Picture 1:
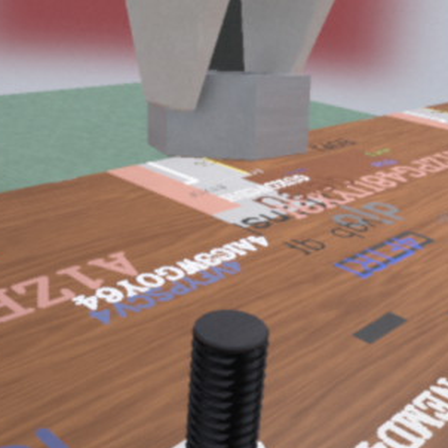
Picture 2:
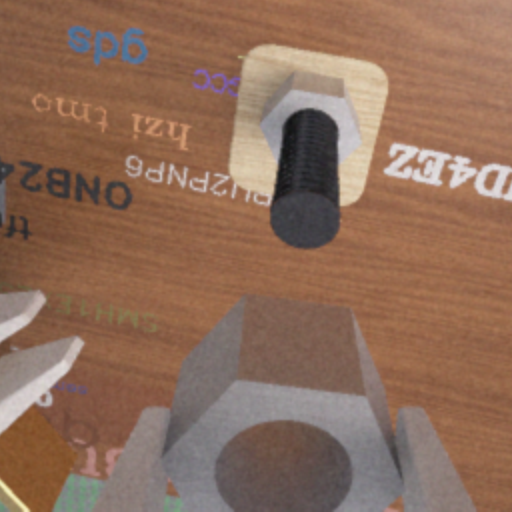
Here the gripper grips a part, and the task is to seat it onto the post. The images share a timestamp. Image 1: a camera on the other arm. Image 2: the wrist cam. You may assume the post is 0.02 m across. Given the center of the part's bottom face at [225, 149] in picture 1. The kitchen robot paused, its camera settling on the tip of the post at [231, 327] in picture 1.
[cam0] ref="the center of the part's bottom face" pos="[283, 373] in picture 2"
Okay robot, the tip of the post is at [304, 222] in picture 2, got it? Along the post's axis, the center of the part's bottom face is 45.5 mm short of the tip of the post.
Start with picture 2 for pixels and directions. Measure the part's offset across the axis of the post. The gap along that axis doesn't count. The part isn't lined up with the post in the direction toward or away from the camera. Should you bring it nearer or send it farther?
Farther
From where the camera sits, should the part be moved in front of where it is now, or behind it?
behind
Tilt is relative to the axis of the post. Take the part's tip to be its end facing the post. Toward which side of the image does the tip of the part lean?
Left
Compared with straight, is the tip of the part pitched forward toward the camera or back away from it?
The tip is pitched back away from the camera.
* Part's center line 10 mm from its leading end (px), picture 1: [226, 104]
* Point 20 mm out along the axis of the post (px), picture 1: [237, 254]
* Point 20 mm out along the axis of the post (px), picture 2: [300, 281]
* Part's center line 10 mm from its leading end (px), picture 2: [283, 428]
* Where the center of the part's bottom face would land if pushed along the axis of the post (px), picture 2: [298, 208]
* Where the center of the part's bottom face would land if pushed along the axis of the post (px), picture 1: [212, 324]
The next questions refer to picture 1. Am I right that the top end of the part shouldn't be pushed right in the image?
No
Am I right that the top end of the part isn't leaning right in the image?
Yes
